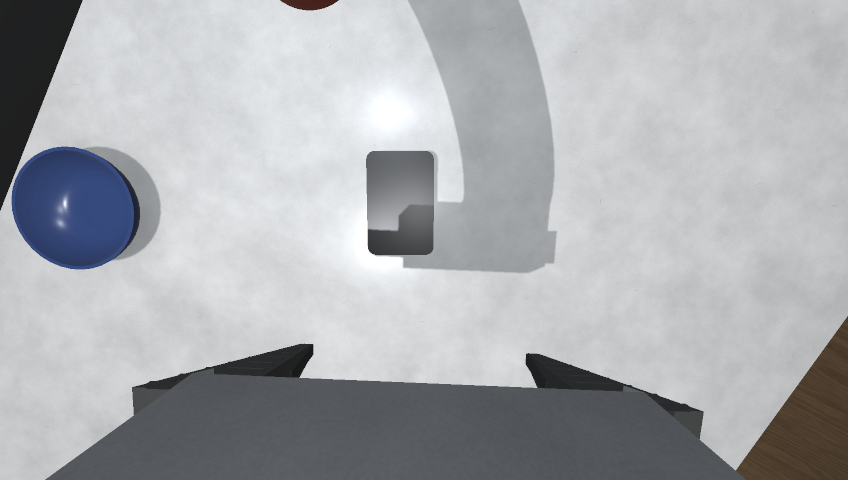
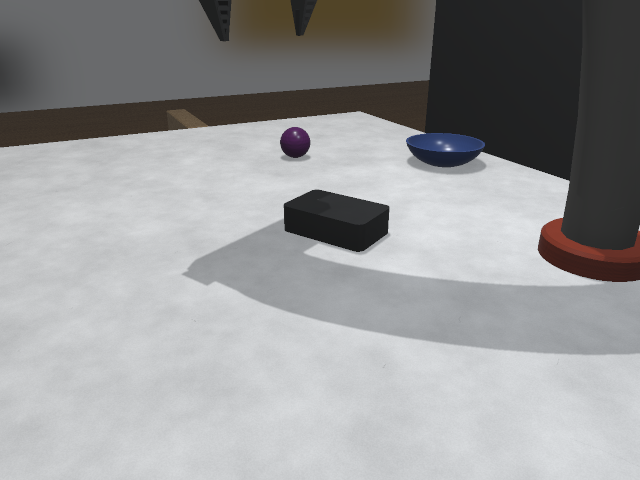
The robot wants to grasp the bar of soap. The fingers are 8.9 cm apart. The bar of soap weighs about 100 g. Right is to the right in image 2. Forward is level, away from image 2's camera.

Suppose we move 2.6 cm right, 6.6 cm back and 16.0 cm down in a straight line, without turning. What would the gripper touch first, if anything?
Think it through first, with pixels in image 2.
Path of the gripper's tip: (265, 38) to (296, 239)
Height above the table: 17.2 cm to 1.2 cm
After 16.0 cm, a finger hits the bar of soap at (326, 208).
Answer: The bar of soap
